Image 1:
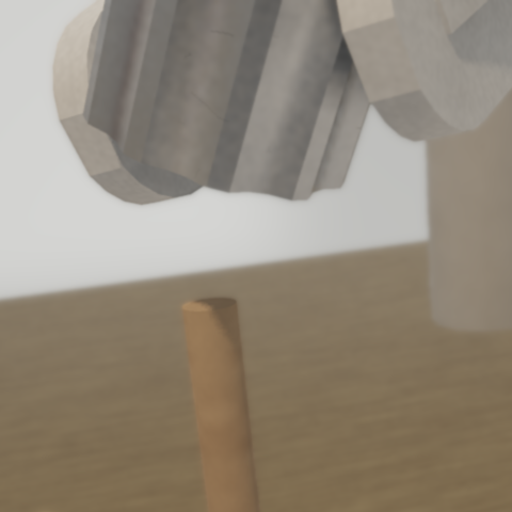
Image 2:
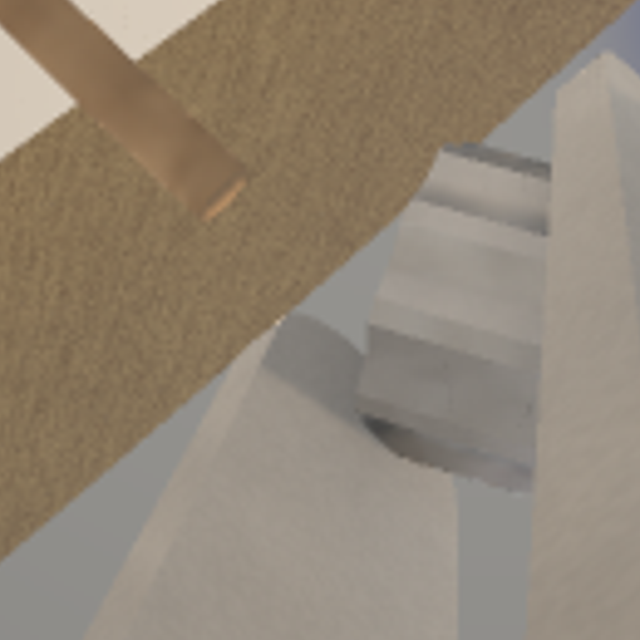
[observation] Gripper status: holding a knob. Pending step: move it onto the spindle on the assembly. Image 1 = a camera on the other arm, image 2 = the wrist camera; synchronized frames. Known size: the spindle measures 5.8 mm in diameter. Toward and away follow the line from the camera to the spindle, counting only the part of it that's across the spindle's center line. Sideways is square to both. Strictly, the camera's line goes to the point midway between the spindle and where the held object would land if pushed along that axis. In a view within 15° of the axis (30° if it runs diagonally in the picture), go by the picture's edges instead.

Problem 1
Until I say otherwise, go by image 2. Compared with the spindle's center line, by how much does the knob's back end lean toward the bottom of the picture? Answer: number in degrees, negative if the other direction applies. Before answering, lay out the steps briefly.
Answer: Leading end at (417, 293)
10 mm back along its center line: (538, 328)
If it were straight, that would be at (512, 377)
The difference has a component of 53.2 px toward the top of the picture
At about 12.81 px/mm, that's 53.2 / 12.81 = 4.2 mm
Its back end leans asin(4.2 / 10) = 25° that way, so its leading end points toward the bottom of the picture
Final answer: -25

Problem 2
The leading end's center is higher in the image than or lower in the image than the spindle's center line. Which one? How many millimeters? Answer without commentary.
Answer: 4.6 mm higher

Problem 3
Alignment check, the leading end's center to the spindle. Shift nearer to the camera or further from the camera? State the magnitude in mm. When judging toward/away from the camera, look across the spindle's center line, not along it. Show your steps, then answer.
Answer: Image 2: leading end at (417, 293), spindle at (224, 194)
Image 1: leading end at (217, 138), spindle at (209, 304)
Let g be the gap along the axis, d the offset away from image 2's camera, and s the offset downward in image 2
s ≈ -4.6 mm
In image 2 it looks 16.4 mm out along the axis: 0.97 g + 0.25 d = 16.4
In image 1 it looks 2.6 mm across the axis (right is positive): -0.79 d - 0.61 s = 2.6
Solving: g = 16.8 mm, d = 0.3 mm
Final answer: 0.3 mm nearer
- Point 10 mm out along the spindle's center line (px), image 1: (197, 207)
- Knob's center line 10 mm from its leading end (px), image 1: (244, 36)
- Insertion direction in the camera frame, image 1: [0.08, 0.95, 0.31]
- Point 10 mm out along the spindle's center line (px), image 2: (314, 278)
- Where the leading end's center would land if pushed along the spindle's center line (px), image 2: (263, 153)
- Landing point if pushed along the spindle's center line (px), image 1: (236, 309)
